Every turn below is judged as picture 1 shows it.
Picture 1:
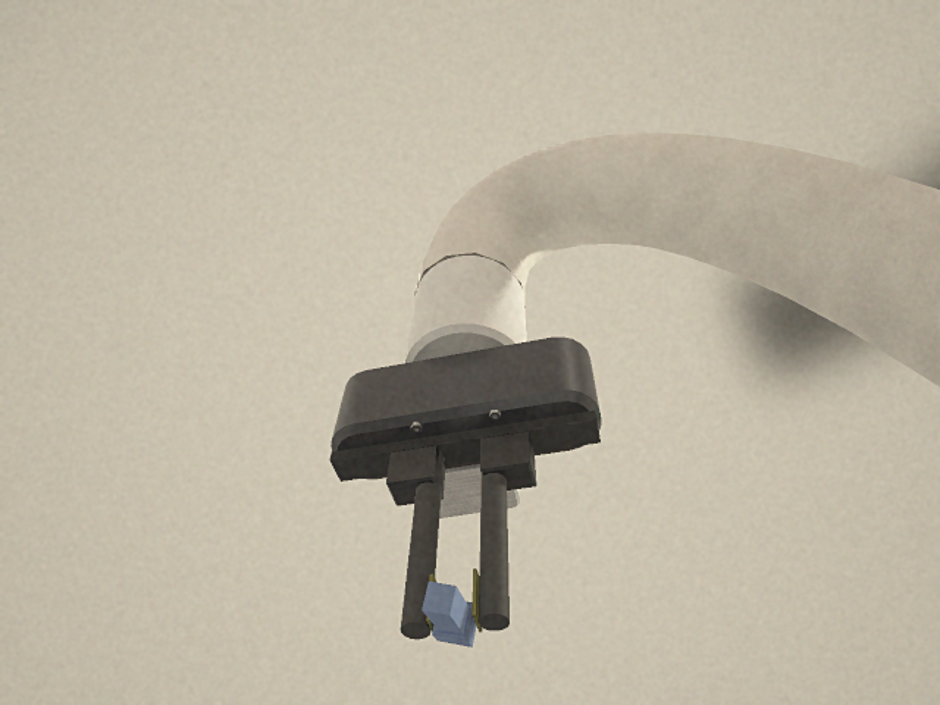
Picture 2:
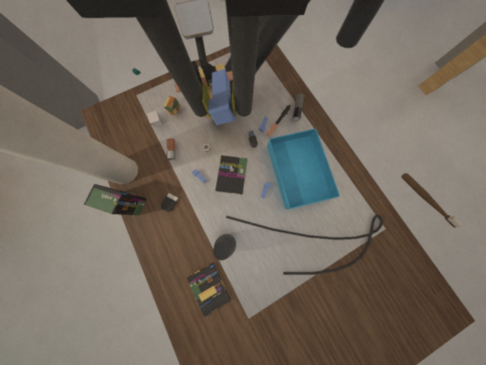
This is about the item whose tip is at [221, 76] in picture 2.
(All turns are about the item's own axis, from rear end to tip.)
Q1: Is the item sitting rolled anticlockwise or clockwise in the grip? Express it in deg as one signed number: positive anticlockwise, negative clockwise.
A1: -15
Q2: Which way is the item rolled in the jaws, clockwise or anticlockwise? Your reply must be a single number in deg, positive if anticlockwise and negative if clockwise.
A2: -15
